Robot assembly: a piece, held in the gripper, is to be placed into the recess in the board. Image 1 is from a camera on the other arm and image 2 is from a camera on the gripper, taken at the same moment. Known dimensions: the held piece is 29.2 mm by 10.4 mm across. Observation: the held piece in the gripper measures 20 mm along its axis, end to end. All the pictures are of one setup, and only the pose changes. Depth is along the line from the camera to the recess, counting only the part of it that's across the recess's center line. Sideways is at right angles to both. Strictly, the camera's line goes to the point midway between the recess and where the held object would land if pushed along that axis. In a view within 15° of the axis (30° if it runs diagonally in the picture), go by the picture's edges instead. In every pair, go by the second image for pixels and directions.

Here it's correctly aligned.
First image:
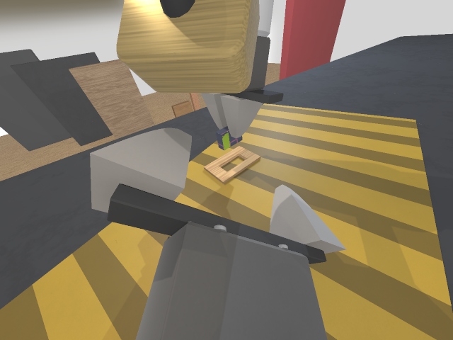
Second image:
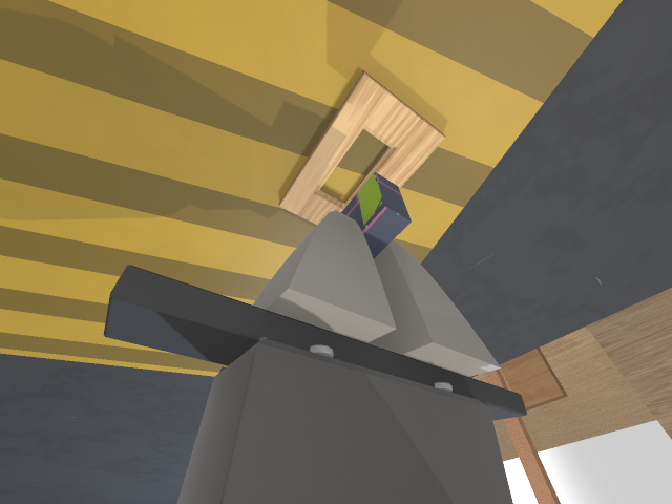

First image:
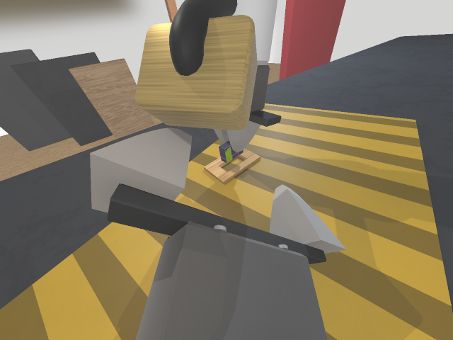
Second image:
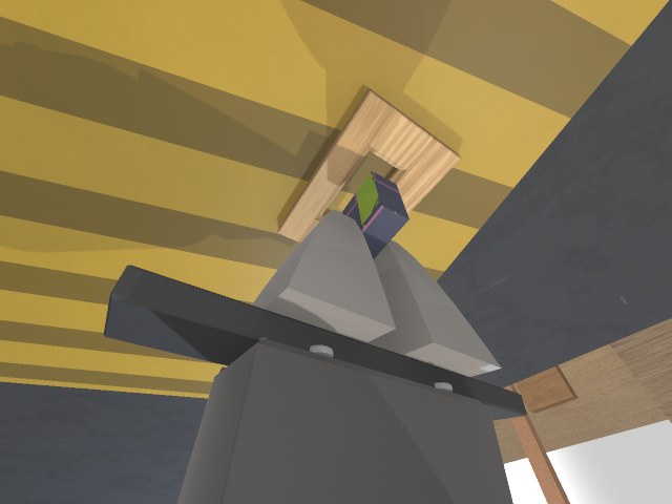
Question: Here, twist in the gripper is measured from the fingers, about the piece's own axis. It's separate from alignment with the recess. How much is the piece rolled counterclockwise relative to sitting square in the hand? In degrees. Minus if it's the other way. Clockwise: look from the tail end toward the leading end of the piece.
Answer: 4

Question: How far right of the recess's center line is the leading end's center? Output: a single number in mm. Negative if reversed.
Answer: -0.4

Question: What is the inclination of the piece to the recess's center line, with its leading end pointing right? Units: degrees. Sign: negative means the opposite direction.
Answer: 0

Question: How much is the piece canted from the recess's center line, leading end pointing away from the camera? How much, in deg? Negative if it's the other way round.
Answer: 0

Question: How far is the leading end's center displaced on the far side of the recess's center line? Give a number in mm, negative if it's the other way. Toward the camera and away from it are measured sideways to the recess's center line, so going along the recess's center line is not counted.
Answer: -1.5
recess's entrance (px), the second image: (358, 196)
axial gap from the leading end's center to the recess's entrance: 10.8 mm

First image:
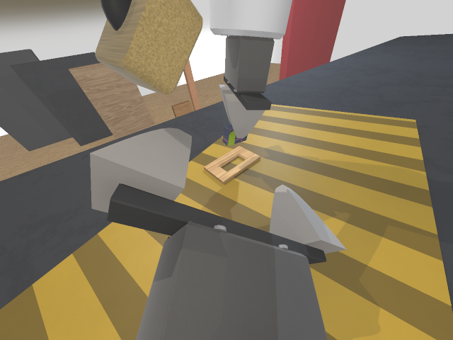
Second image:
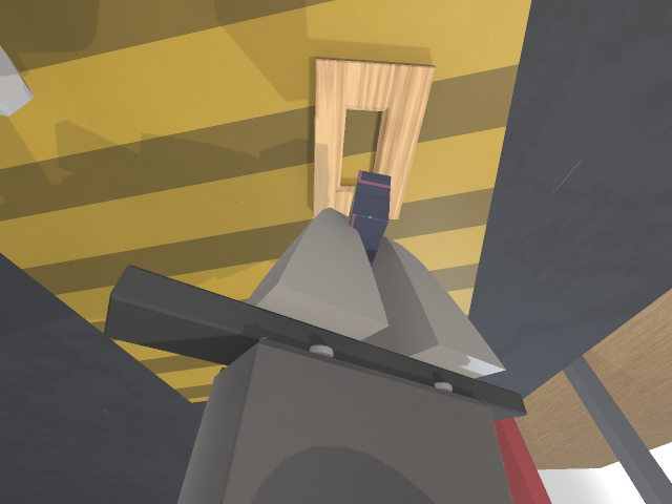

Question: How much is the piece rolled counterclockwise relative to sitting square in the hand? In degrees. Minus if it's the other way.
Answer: 27

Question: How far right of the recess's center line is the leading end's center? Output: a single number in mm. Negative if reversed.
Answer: -2.2

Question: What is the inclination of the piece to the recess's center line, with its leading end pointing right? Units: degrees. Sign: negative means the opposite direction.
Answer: 13

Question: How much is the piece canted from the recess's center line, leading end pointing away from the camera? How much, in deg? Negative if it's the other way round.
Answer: -6

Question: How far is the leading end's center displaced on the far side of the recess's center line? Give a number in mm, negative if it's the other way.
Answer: 5.9
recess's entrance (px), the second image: (360, 153)
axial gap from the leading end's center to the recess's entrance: 29.0 mm

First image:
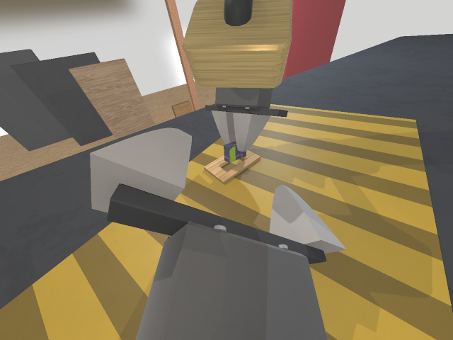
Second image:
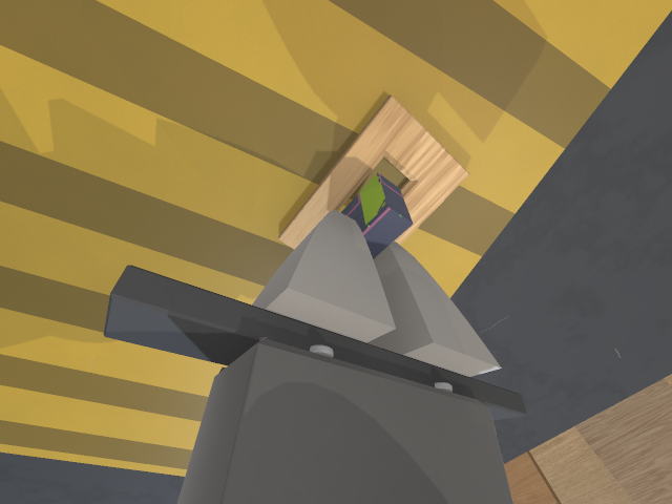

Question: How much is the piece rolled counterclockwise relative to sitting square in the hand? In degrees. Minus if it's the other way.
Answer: -3

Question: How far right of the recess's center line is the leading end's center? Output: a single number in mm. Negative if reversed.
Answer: -3.5

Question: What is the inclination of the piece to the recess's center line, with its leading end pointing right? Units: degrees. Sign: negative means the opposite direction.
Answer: 8

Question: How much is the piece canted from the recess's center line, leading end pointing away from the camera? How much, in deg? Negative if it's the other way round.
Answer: -12

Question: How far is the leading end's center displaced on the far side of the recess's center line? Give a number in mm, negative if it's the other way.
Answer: -2.2
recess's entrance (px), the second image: (368, 203)
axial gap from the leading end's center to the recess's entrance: 6.8 mm
